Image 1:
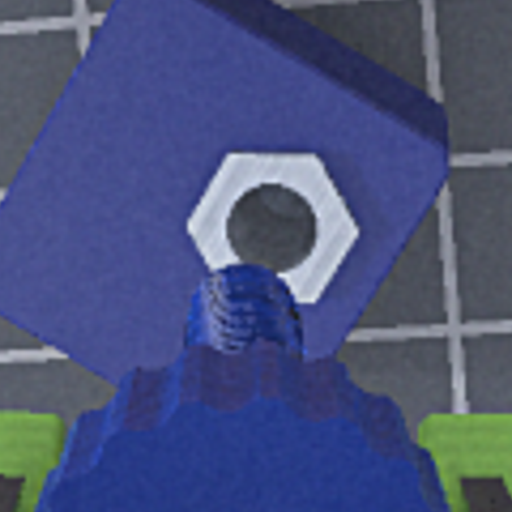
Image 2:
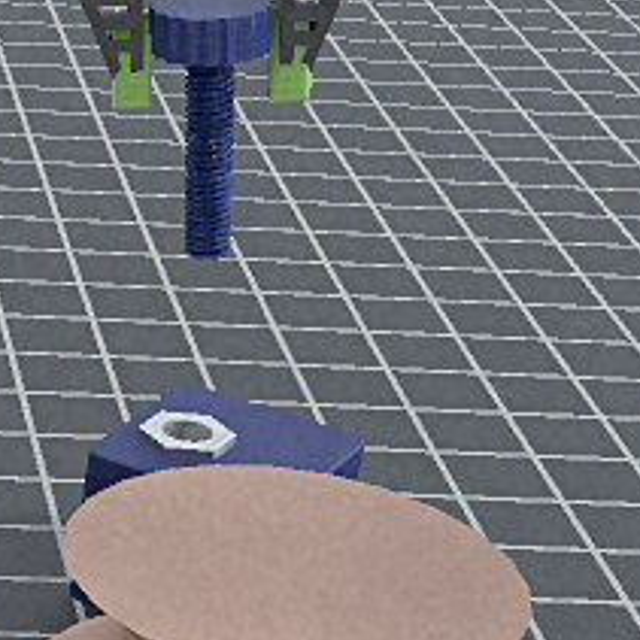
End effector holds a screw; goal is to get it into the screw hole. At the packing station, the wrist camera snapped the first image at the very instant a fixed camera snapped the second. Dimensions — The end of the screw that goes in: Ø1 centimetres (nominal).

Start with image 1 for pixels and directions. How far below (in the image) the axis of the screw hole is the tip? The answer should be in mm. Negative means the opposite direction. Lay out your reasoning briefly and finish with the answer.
Tip at (243, 313), screw hole at (271, 229)
Gap along the axis ≈ 41.2 mm
Pushed straight in, it lands at (289, 211)
Its miss has a component of 18.3 px up in the image
Scale that way ≈ 8.23 px/mm
Offset = 18.3 / 8.23 = 2.2 mm
Final answer: -2.2
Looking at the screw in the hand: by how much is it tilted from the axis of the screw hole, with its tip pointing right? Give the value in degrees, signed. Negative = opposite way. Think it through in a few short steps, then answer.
Tip at (243, 313)
30 mm back along its center line: (243, 451)
If it were straight, that would be at (185, 445)
The difference has a component of 57.9 px right
At about 14.71 px/mm, that's 57.9 / 14.71 = 3.9 mm
Its rear end leans asin(3.9 / 30) = 7° that way, so its tip points left
Final answer: -7
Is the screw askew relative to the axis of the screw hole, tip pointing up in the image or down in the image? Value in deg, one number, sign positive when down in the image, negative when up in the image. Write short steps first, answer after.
Tip at (243, 313)
30 mm back along its center line: (243, 451)
If it were straight, that would be at (185, 445)
The difference has a component of 5.0 px down in the image
At about 14.1 px/mm, that's 5.0 / 14.1 = 0.4 mm
Its rear end leans asin(0.4 / 30) = 1° that way, so its tip points up in the image
Final answer: -1
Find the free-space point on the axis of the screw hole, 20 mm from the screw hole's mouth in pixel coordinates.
(250, 273)
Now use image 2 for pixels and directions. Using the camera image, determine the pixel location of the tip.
(207, 251)
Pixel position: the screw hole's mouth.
(187, 430)
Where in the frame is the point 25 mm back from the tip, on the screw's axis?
(209, 133)
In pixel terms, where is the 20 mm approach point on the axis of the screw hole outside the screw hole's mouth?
(201, 344)
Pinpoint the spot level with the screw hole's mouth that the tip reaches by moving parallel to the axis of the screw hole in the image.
(178, 434)
